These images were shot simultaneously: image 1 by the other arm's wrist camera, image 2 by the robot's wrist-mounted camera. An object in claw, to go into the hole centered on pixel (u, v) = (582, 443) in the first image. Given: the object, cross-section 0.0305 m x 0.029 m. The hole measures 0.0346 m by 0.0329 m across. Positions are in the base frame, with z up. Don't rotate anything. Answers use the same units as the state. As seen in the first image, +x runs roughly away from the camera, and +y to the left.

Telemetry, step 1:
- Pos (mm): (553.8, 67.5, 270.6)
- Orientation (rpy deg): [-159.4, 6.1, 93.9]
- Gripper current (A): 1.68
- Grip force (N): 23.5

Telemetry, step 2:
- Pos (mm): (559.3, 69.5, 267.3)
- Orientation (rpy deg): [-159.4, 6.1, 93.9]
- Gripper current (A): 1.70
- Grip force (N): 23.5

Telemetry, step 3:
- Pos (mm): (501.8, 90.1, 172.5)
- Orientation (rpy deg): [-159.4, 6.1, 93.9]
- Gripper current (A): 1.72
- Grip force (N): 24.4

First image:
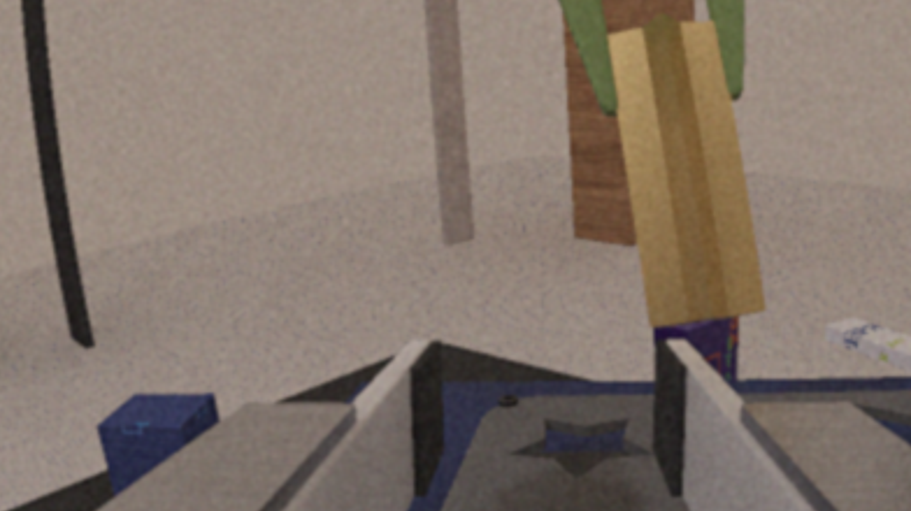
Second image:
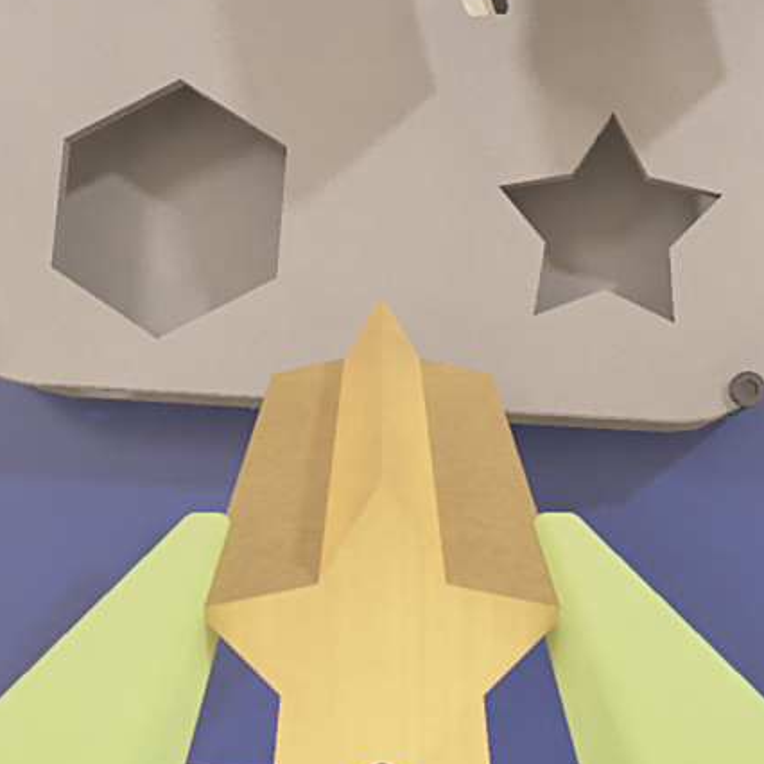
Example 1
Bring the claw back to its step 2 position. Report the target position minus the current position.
(57.5, -20.6, 94.8)
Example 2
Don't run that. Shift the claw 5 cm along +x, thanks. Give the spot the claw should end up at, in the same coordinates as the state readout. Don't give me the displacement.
(551.8, 90.1, 172.5)
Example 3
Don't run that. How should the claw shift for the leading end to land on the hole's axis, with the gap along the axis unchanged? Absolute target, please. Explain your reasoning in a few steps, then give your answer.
Now at (501.8, 90.1, 172.5)
Move by (-31.8, 30.9, 0.0)
x: 501.8 - 31.8 = 470.0
y: 90.1 + 30.9 = 121.0
z: 172.5 + 0.0 = 172.5
Final answer: (470.0, 121.0, 172.5)
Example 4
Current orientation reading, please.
[-159.4, 6.1, 93.9]
